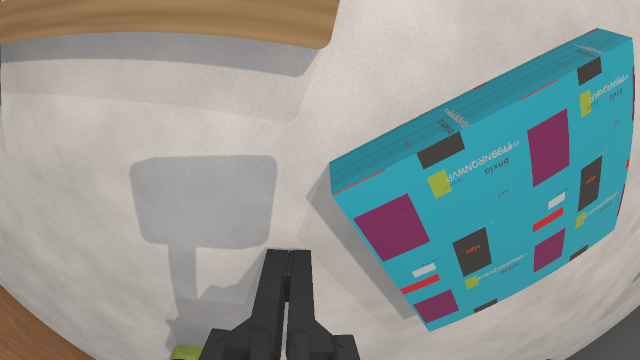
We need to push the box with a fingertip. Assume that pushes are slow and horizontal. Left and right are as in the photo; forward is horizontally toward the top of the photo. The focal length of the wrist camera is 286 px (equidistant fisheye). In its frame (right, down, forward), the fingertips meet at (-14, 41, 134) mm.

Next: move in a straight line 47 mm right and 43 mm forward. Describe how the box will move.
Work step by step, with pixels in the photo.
The push goes from (290, 265) to (401, 191).
In the photo, it goes mostly right.
The center of mass is at (523, 206). Projected to the push's height, it's at (517, 198).
The push's line passes above the center of mass.
Pushing right, above the center of mass, turns it clockwise.
Answer: It slides, and turns clockwise by about 15° (seen from above).

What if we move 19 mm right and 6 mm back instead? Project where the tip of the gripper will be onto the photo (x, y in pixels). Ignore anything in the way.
(329, 273)

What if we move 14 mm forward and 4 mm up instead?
(287, 252)

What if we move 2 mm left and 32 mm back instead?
(291, 300)

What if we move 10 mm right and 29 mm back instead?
(312, 298)
